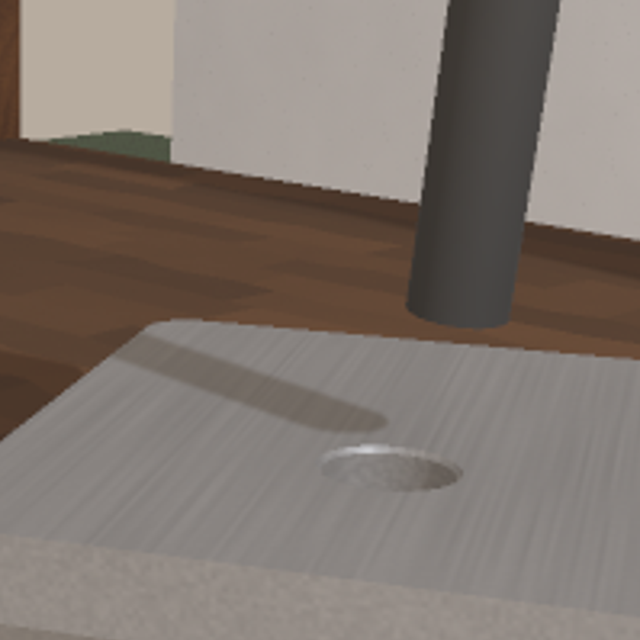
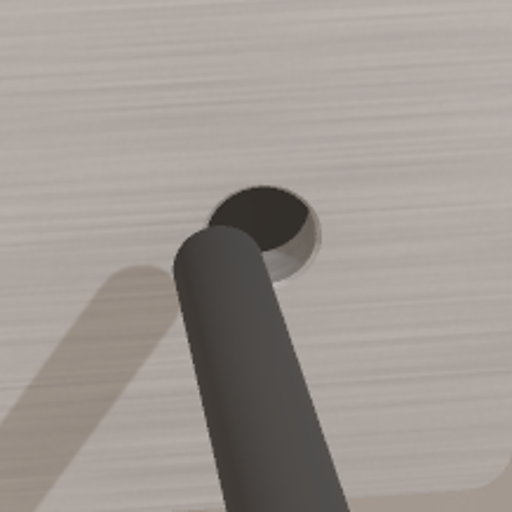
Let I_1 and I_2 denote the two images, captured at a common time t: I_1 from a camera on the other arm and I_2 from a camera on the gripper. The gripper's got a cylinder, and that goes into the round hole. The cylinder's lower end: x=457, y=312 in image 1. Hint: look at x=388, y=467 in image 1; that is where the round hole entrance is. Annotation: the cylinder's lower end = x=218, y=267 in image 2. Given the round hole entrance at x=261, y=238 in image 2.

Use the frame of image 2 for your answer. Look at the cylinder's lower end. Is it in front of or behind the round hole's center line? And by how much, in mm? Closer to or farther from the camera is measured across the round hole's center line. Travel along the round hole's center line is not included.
In front, 5 mm
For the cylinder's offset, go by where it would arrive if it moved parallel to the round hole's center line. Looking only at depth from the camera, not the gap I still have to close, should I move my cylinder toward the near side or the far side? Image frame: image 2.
Toward the far side.
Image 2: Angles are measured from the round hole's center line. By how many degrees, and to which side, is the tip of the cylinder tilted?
4° to the left
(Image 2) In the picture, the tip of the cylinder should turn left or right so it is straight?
right
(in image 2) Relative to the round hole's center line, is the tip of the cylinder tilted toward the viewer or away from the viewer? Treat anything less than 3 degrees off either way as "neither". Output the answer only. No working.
Away
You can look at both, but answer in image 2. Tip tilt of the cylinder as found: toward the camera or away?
As found, the tip is tilted 4° away from the camera.
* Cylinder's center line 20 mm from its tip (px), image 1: x=491, y=86
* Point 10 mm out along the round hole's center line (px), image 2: x=269, y=286
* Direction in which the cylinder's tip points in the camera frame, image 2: [-0.13, -0.32, 0.94]
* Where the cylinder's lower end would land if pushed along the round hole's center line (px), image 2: x=211, y=205
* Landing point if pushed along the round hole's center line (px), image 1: x=447, y=456
